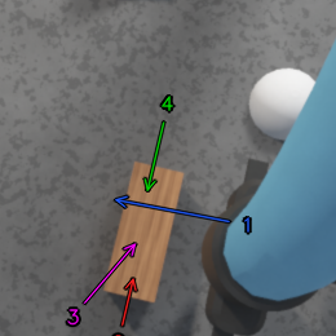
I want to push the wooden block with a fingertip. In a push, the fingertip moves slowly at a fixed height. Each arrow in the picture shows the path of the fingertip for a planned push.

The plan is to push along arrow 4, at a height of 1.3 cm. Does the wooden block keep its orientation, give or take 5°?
Yes.
